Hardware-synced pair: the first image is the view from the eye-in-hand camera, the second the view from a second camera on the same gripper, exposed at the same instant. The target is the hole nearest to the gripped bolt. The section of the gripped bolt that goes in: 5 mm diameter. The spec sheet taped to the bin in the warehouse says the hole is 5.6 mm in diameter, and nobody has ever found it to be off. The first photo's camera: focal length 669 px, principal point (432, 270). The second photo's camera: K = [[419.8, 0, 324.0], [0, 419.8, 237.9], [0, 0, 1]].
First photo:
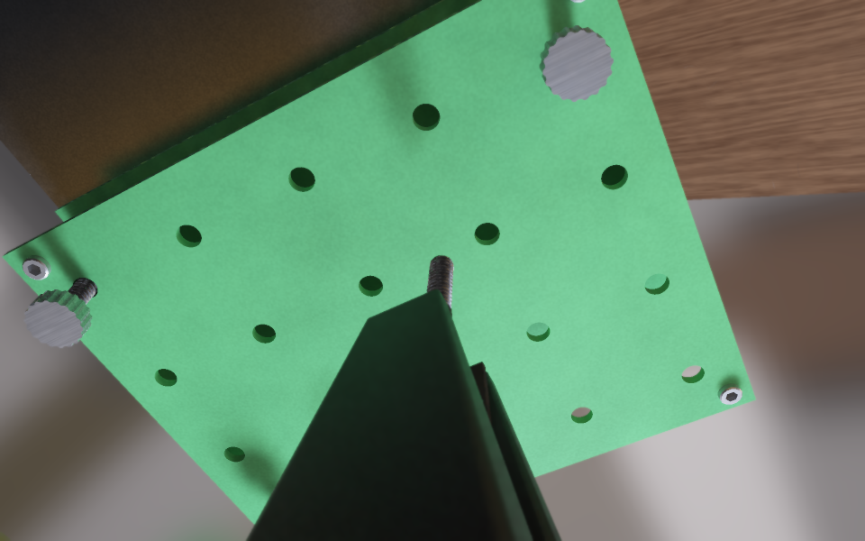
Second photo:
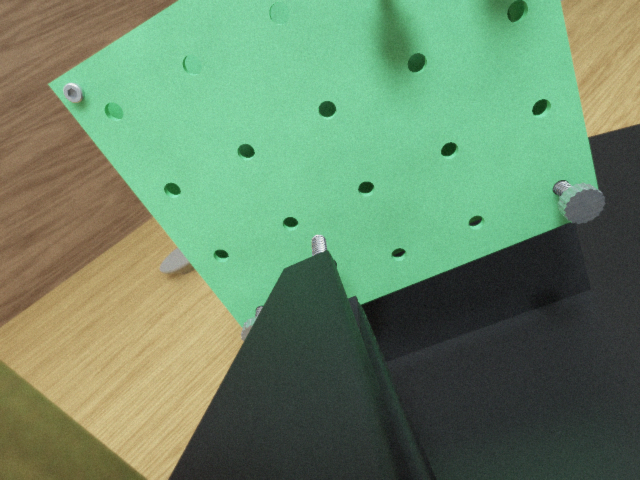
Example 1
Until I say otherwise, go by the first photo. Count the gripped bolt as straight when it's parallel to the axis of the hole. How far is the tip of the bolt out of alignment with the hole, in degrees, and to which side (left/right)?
3.4 degrees, right
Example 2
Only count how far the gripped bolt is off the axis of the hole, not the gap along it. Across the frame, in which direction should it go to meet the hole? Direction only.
right
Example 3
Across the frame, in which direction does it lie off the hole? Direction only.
left
